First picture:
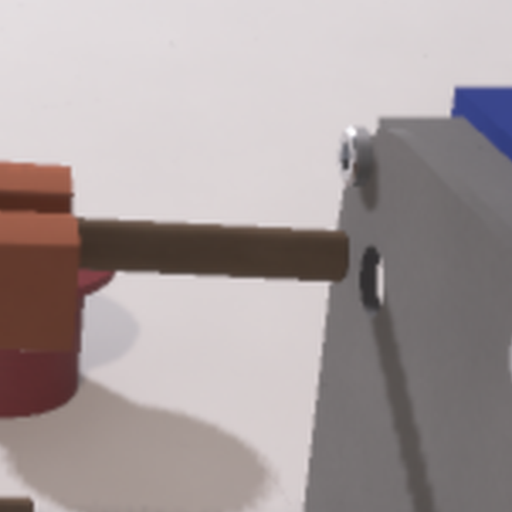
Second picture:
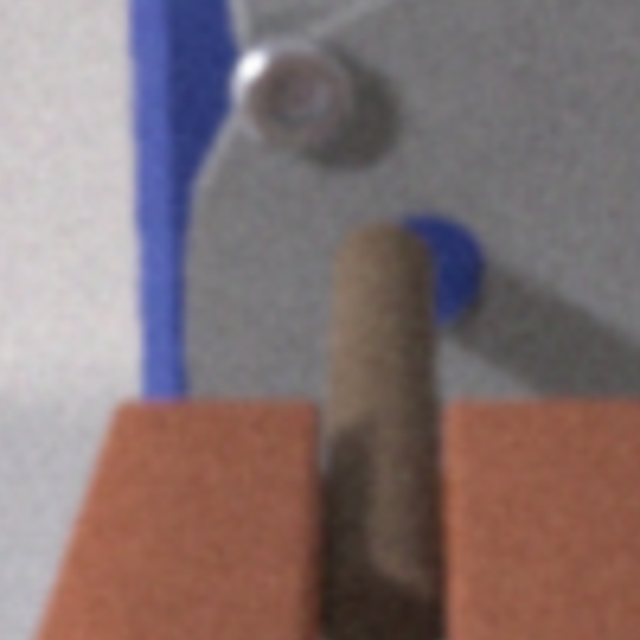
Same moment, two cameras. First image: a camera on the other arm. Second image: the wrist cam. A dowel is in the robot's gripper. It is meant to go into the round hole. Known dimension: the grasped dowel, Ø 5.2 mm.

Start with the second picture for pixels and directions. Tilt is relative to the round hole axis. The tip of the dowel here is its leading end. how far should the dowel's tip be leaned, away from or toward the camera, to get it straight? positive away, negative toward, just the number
-3°
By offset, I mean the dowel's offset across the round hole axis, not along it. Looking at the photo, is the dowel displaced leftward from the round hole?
Yes
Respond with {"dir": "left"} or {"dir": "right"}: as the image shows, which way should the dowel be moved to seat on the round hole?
{"dir": "right"}
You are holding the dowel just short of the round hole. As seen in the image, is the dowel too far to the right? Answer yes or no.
No
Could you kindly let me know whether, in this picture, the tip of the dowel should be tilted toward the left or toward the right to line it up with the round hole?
The tip should be tilted toward the left.
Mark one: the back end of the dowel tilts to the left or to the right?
left
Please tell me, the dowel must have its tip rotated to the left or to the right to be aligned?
To the left.
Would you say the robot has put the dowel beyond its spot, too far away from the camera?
No
